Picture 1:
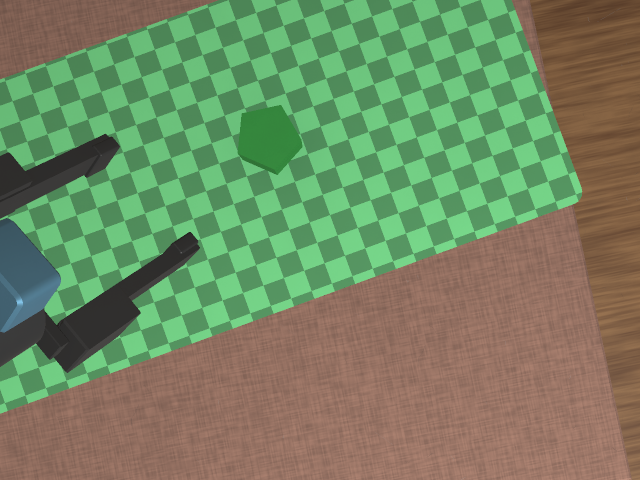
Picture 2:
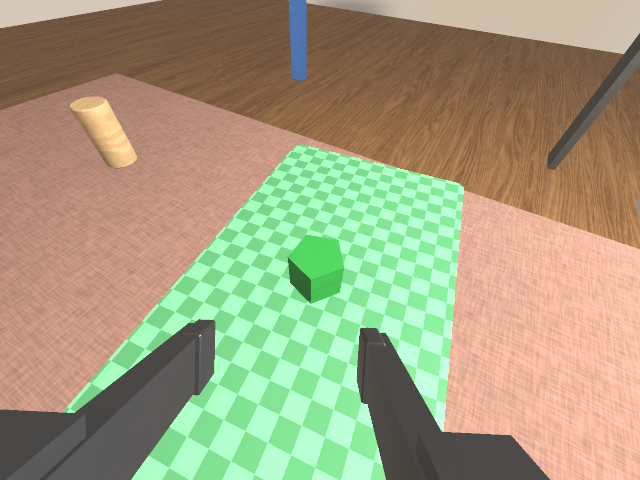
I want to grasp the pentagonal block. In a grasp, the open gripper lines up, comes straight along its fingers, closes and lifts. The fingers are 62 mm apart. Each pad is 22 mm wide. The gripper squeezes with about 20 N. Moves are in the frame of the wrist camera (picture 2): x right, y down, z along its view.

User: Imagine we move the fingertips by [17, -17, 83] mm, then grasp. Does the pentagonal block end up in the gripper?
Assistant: Yes

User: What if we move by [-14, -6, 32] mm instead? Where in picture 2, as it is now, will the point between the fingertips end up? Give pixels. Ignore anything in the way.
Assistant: [268, 316]

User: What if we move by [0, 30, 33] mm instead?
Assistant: [293, 381]

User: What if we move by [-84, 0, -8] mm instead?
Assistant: [77, 358]

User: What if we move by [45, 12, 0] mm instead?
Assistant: [390, 377]
